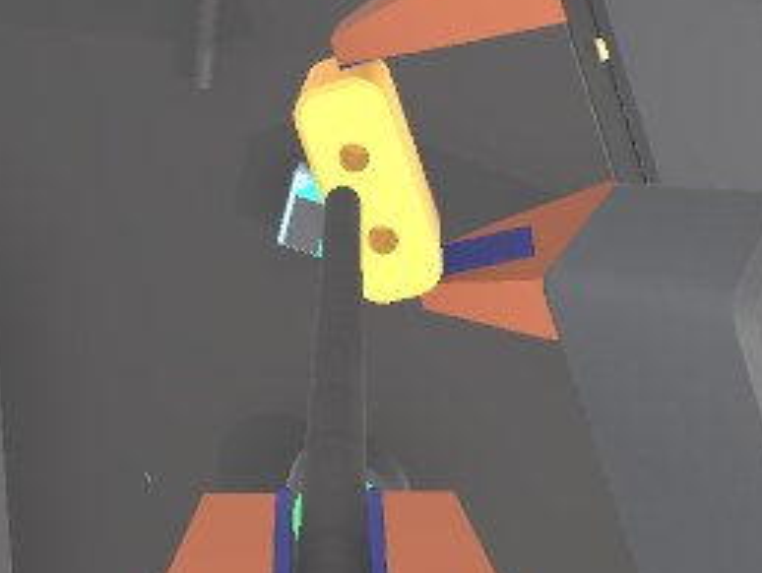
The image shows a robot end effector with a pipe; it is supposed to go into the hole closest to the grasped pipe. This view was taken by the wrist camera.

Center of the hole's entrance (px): [353, 158]
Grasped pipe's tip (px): [343, 202]
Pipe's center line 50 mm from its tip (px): [338, 351]
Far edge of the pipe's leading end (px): [339, 219]
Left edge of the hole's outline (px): [338, 154]
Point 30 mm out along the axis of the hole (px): [341, 222]
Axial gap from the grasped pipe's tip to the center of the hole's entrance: 27.4 mm
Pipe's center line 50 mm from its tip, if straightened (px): [310, 371]
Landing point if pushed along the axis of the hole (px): [353, 146]
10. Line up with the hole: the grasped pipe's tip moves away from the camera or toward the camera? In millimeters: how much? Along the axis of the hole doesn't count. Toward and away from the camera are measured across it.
Away, 2.6 mm
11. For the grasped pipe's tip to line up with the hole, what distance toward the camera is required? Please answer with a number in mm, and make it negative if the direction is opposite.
-2.6
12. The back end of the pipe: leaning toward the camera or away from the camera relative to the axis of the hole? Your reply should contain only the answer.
Toward
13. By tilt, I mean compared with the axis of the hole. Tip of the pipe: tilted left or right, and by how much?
Left by 3.7°
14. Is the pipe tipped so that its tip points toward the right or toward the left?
Its tip points toward the left.
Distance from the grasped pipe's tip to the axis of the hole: 2.7 mm
